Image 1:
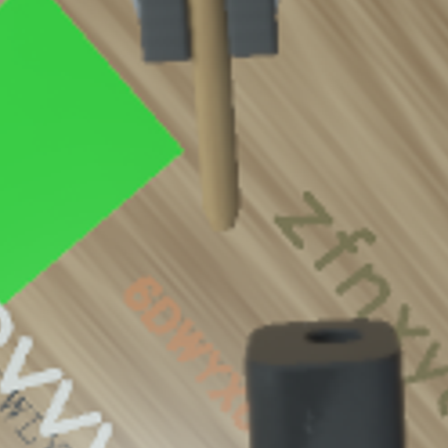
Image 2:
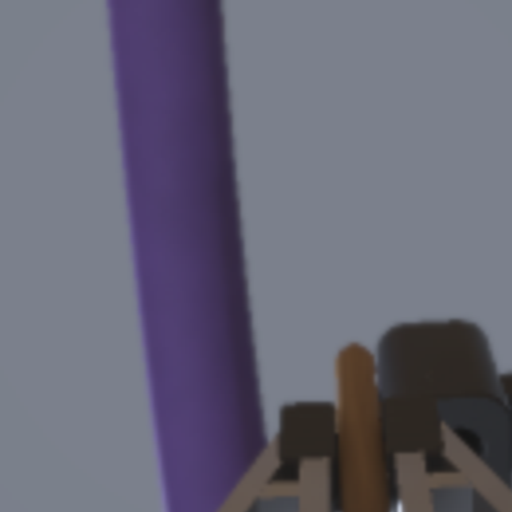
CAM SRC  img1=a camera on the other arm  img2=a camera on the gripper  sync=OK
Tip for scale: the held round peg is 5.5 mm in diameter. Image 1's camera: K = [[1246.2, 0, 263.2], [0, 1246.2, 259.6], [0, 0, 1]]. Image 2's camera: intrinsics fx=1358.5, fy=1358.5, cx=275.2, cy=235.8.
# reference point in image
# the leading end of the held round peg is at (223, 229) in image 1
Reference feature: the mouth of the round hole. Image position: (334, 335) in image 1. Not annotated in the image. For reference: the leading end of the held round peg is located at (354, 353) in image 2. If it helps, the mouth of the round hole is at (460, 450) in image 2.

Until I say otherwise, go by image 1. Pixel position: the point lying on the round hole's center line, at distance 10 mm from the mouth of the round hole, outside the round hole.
(330, 260)

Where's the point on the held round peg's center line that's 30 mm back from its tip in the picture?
(208, 20)

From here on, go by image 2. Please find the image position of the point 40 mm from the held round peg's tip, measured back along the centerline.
(364, 494)

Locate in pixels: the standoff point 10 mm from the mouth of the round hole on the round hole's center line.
(467, 482)

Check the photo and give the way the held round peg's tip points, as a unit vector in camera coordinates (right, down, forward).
[0.03, -0.32, 0.95]

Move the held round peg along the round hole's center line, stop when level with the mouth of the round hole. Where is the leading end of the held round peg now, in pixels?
(352, 323)

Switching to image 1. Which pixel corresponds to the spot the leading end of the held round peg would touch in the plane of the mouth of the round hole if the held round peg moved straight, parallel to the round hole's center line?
(228, 304)

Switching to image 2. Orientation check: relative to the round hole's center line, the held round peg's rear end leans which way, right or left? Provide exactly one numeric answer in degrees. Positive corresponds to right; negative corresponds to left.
0

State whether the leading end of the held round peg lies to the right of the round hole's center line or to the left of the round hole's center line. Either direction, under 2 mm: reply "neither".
Left

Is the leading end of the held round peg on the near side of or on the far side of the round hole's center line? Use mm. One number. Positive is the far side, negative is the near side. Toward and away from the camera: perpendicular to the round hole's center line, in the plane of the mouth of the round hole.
-23.4

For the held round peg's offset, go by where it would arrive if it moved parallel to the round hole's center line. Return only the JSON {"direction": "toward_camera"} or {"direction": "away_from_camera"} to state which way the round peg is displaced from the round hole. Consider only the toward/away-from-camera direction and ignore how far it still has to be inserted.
{"direction": "toward_camera"}

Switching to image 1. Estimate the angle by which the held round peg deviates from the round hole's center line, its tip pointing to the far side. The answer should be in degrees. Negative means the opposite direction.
0
